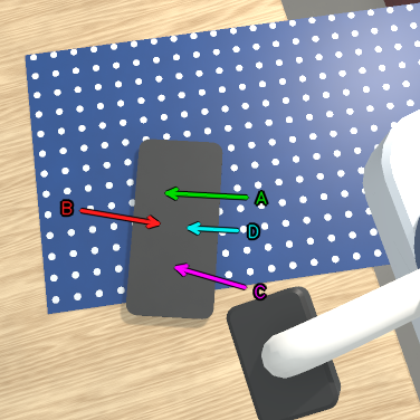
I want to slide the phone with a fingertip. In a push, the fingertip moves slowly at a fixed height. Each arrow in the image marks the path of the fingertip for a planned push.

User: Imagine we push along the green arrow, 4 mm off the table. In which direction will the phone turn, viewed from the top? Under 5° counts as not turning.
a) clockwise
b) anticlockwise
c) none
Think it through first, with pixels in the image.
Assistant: The push goes from [246, 197] to [167, 193].
In the image, it goes mostly left.
The center of mass is at [175, 227].
The push's line passes above the center of mass.
Pushing left, above the center of mass, turns it counterclockwise.
Answer: b
